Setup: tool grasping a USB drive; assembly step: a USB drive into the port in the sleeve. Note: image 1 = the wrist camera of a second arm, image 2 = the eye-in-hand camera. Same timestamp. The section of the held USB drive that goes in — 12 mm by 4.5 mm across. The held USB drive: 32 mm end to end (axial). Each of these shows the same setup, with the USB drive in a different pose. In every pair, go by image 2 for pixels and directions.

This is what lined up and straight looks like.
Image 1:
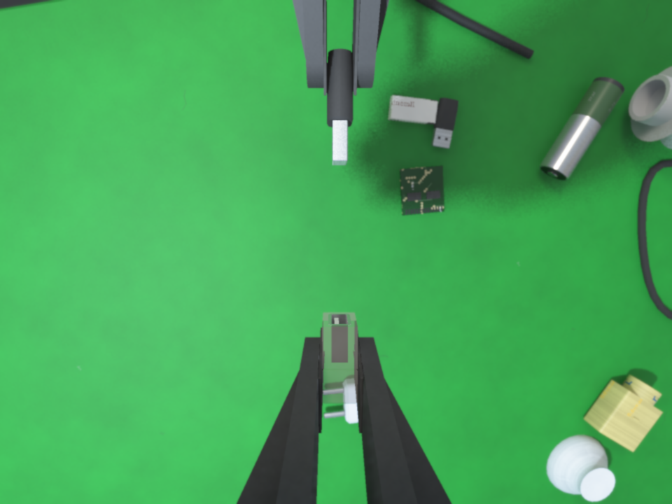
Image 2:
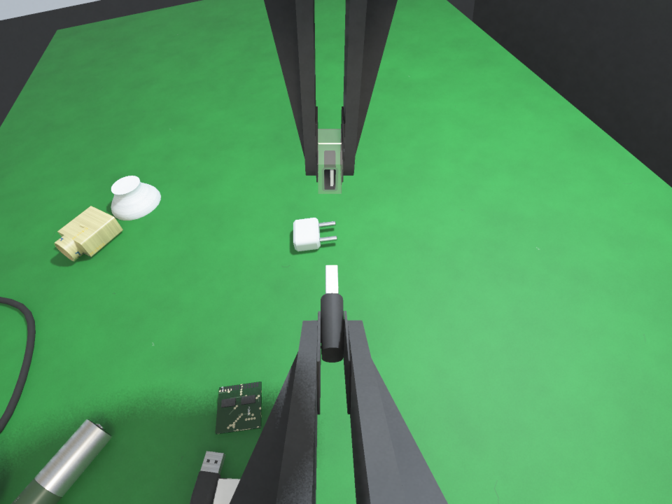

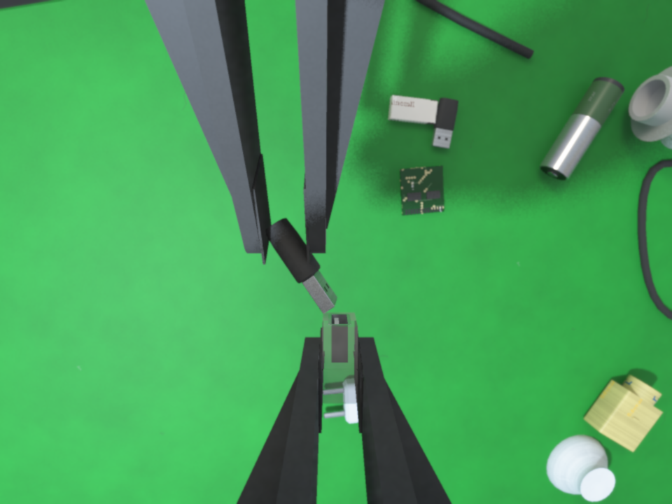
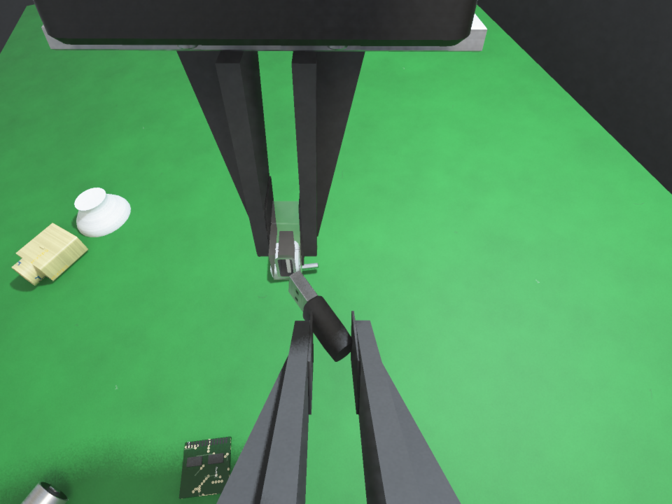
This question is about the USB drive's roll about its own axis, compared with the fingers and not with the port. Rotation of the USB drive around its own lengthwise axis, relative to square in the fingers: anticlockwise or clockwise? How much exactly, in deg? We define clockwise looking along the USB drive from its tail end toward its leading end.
7° clockwise
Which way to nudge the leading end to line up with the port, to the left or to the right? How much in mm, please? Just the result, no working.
3.0 mm left
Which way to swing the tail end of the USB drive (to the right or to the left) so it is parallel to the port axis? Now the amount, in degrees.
34° left
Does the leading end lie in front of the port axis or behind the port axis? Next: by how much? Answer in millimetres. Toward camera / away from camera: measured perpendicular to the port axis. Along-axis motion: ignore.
2.6 mm behind
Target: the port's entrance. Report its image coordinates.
(285, 268)
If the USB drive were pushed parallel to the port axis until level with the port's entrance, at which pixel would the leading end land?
(294, 271)
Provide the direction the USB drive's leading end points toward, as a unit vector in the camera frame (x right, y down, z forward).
[-0.57, -0.71, 0.41]

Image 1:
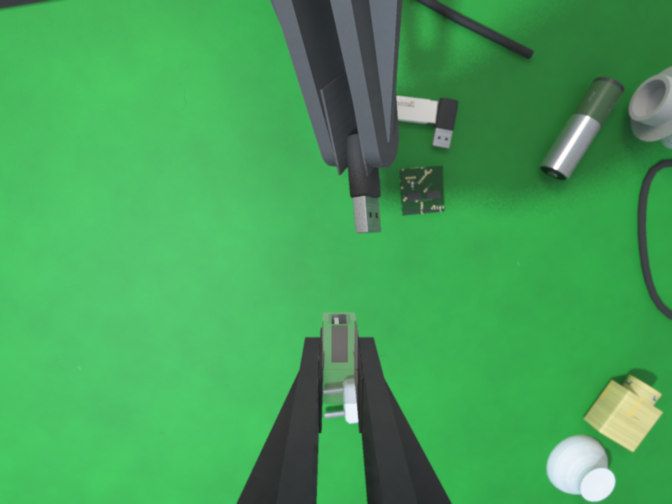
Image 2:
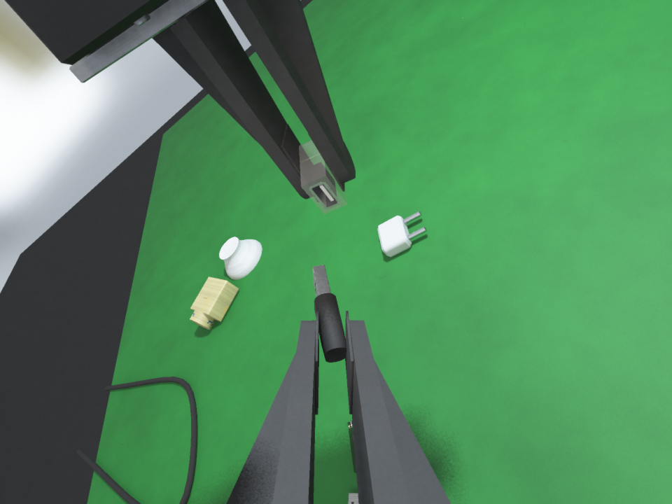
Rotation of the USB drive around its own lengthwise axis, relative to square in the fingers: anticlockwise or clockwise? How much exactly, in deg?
0°
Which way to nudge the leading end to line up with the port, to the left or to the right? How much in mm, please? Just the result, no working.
5.0 mm right
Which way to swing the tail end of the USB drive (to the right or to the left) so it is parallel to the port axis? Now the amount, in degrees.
7° left
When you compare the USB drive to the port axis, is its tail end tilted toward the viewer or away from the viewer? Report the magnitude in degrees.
3° away
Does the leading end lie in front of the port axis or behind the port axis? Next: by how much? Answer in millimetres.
12.9 mm behind
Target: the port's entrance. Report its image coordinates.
(325, 195)
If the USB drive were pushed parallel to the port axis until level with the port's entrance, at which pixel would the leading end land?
(314, 218)
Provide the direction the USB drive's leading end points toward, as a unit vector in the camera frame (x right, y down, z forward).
[-0.20, -0.81, 0.56]

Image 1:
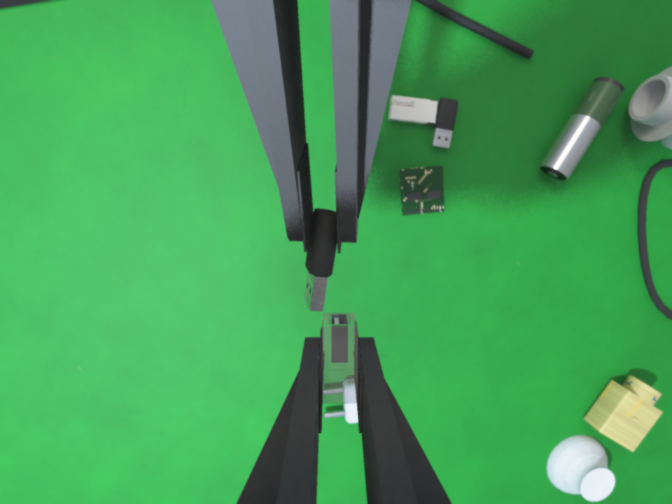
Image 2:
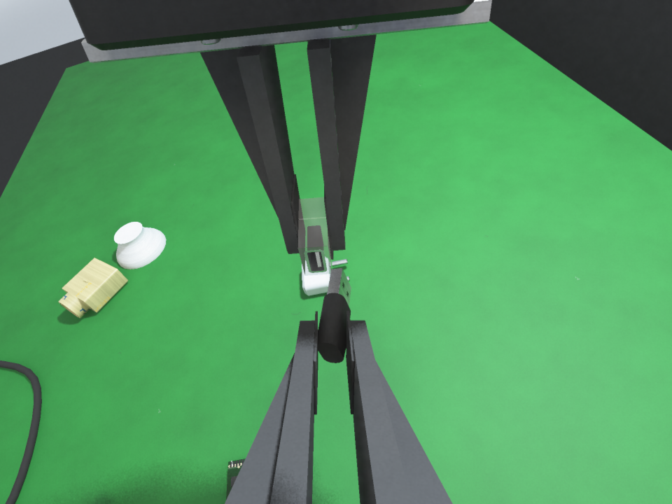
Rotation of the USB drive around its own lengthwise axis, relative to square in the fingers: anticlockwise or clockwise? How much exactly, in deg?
19° anticlockwise
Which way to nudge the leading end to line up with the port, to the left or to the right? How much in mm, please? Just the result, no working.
9.3 mm left
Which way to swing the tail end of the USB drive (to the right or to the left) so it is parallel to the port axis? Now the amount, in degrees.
9° right
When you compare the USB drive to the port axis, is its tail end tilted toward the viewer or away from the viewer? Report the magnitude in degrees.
7° toward
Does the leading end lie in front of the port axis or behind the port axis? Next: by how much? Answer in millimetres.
7.6 mm behind
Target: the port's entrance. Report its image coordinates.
(316, 261)
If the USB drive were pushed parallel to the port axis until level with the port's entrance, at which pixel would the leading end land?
(341, 272)
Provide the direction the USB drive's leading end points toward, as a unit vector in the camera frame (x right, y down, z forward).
[0.13, -0.72, 0.68]
